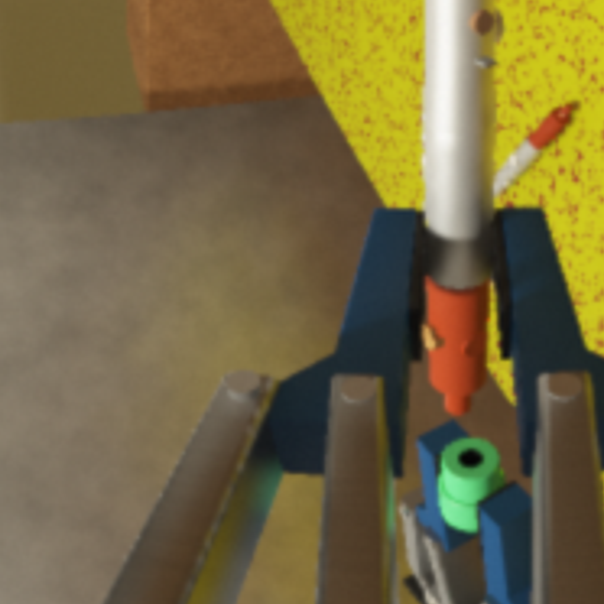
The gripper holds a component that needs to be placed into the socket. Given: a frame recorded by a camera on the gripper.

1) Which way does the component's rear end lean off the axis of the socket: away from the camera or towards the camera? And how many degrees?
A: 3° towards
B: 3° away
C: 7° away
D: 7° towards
B
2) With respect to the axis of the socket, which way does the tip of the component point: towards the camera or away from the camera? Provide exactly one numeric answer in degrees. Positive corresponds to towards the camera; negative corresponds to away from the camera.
3
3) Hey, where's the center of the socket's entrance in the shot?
(470, 458)
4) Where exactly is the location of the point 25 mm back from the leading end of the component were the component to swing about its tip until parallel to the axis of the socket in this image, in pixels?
(453, 329)
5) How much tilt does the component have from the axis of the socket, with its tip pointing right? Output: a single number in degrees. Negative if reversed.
-2
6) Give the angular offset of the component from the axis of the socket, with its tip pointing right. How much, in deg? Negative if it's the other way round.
-2
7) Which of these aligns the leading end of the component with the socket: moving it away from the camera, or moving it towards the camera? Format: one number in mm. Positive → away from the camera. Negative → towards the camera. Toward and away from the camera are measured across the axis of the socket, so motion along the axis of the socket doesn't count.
3
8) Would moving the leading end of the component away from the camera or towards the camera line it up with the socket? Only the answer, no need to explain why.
Away
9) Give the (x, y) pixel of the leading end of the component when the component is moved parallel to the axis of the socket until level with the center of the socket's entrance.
(462, 469)
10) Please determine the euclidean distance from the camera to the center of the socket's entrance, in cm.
19.2 cm
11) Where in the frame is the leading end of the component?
(458, 406)
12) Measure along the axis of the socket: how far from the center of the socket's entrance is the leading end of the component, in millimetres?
26 mm
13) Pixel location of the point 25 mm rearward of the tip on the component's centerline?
(459, 325)
